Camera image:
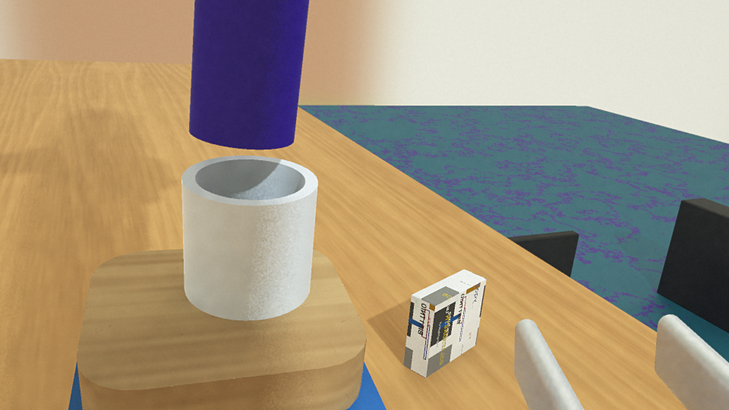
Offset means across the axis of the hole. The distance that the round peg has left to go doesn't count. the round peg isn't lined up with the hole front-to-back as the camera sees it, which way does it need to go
forward, toward the camera
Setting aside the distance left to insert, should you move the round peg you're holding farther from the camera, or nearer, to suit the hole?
Nearer
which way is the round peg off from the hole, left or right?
left
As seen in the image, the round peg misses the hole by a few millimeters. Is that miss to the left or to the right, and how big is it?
To the left, 2 mm
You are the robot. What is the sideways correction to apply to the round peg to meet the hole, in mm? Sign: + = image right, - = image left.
+2 mm
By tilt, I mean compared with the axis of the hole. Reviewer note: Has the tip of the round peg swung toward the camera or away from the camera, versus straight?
The tip has swung 3° toward the camera.
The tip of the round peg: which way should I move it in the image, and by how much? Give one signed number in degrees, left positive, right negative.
-3°
